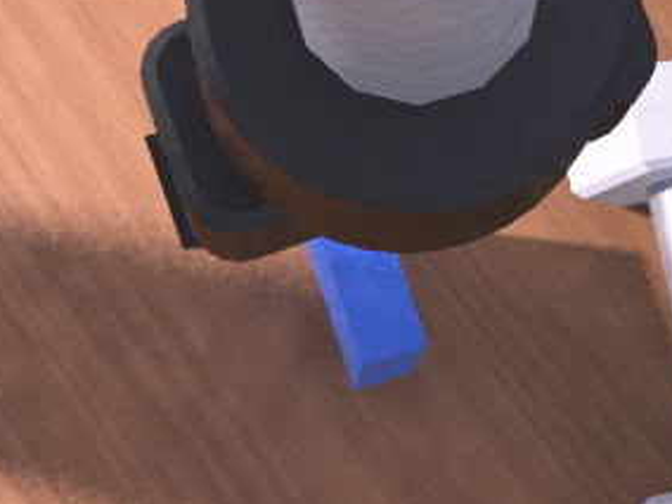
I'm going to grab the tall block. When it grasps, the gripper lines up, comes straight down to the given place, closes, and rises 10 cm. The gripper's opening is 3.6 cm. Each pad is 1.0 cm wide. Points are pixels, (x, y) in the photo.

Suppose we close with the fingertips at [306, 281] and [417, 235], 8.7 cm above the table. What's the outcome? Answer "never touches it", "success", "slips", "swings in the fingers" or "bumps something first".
never touches it
